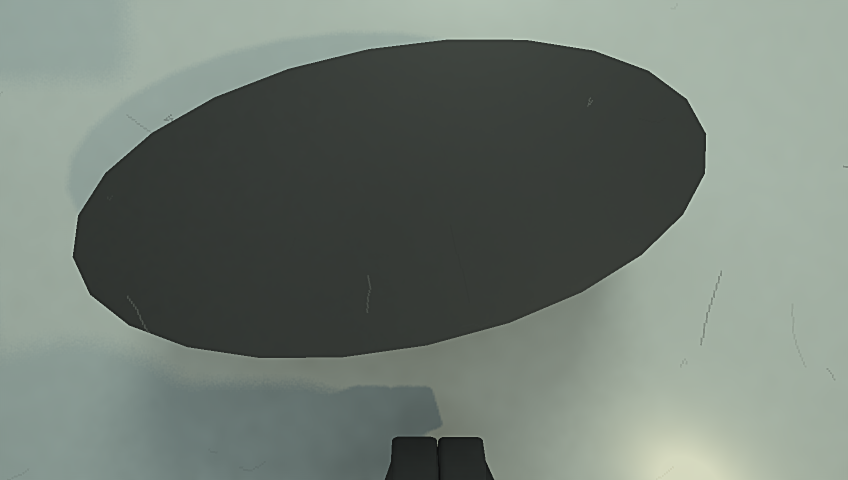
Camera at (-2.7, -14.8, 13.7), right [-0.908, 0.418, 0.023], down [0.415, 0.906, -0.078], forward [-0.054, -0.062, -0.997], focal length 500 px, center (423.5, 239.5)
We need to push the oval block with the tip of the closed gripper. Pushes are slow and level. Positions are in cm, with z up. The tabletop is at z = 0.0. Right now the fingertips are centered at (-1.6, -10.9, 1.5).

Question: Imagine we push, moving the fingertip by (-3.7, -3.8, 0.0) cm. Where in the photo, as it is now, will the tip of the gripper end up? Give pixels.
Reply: (508, 242)

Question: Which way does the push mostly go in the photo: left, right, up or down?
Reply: up

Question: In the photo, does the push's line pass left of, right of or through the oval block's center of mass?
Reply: Right of it

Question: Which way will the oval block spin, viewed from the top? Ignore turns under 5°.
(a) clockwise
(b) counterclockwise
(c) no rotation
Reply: b
